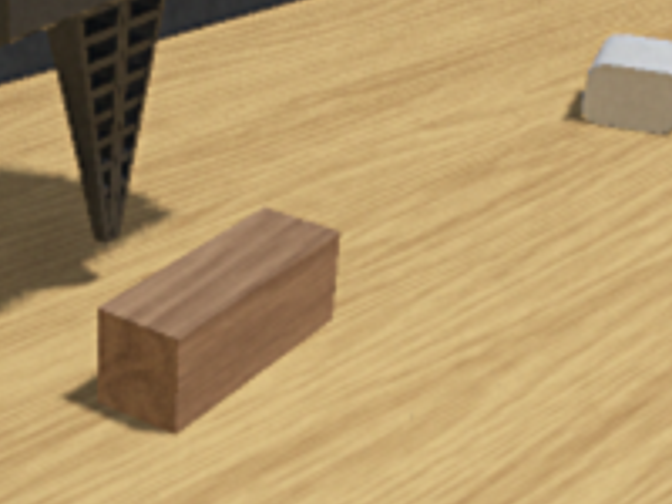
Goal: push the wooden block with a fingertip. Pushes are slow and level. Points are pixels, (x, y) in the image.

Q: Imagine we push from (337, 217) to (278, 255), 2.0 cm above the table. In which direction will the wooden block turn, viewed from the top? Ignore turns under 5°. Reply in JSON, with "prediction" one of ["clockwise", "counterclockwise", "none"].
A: {"prediction": "none"}
